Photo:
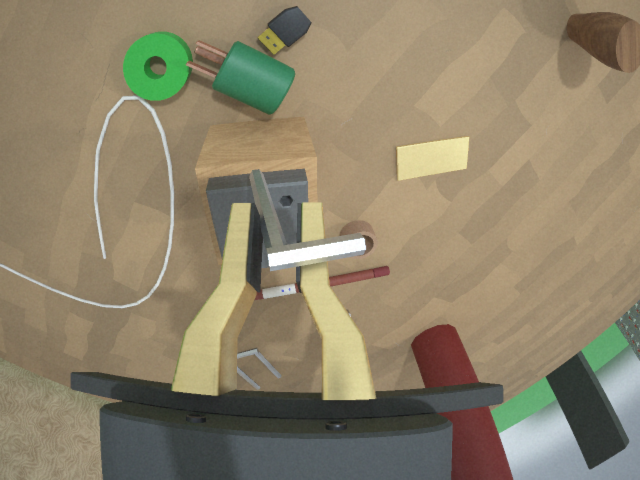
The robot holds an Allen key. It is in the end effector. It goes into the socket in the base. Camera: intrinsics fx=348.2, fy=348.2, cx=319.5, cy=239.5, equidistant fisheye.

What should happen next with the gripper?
Tilt the Allen key's rear end 6° to the left and 9° further from the camera, pivoting on its tip. Shift the Allen key 13 mm to the right and 17 mm further from the camera. Then slide it straight in.
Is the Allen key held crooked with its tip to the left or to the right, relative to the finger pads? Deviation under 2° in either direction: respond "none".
left
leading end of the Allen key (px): (256, 175)
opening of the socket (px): (286, 201)
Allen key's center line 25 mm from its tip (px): (262, 197)
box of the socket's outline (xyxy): [279, 196, 292, 207]
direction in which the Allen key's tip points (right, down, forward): [-0.25, -0.50, 0.83]
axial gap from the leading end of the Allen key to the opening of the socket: 2 mm
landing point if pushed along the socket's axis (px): (256, 172)
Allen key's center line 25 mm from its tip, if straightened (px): (255, 206)
